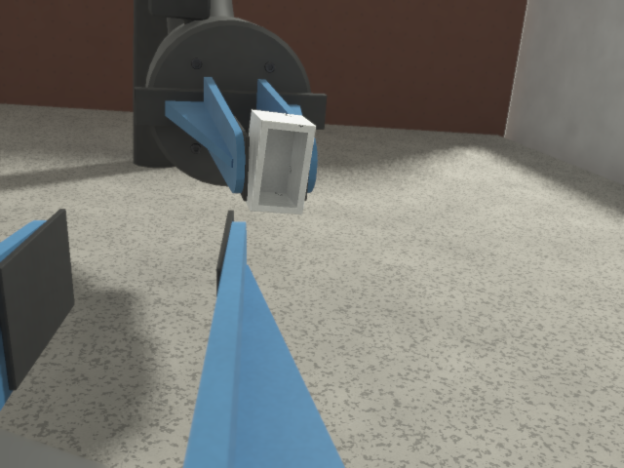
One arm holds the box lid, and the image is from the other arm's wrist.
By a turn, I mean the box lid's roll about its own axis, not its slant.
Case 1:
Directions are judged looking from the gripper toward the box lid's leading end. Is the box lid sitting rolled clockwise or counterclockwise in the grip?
Counterclockwise
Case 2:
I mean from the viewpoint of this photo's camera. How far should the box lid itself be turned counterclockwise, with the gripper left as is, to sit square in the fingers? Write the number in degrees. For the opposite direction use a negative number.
5.0
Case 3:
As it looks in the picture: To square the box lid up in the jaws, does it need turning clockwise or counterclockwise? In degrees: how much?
5.0° counterclockwise
